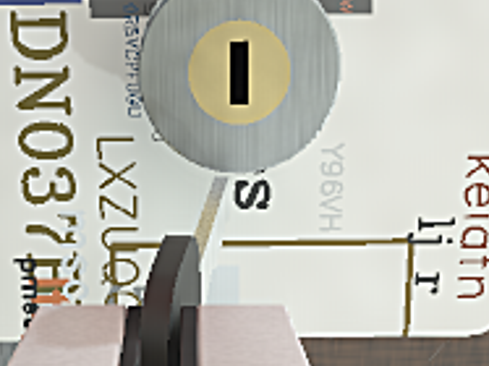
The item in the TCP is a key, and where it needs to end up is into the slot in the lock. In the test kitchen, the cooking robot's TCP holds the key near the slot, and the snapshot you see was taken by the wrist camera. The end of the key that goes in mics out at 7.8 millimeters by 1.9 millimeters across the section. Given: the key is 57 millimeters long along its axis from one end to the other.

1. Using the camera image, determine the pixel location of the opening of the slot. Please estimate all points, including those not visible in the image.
(239, 73)
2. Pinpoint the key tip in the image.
(224, 195)
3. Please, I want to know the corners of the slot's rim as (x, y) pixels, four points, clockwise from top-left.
(230, 41), (248, 41), (248, 104), (230, 104)
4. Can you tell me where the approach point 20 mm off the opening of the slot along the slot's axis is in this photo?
(245, 99)
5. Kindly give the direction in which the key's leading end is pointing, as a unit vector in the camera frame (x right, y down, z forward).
[0.15, -0.51, 0.85]
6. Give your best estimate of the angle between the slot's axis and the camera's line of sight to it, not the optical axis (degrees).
9.2 deg
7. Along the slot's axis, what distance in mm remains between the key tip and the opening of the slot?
Can't tell exactly when looking along the axis: roughly 0 to 7 mm. A side view would help.
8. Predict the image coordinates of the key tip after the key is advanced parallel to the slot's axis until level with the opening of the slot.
(224, 192)
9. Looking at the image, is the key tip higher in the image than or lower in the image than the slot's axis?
lower
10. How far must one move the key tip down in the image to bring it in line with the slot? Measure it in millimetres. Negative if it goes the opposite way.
-16.4
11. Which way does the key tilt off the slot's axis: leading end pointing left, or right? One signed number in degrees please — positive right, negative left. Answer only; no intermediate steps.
8.5
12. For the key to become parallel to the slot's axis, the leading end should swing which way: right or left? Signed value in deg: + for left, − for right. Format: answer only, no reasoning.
8.5
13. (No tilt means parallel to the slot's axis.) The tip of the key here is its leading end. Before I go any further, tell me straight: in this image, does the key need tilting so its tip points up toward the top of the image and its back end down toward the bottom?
No
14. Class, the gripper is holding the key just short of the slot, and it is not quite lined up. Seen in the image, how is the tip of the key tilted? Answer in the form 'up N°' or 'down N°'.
up 8.2°
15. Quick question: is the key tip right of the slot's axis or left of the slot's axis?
left
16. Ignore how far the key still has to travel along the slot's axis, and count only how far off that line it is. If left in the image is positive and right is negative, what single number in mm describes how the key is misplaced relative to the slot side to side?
+1.9 mm
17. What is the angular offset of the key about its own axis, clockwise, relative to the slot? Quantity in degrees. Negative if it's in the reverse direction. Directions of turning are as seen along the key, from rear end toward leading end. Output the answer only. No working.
0.8
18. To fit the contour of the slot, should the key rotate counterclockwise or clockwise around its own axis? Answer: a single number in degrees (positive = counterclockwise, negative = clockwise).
0.8
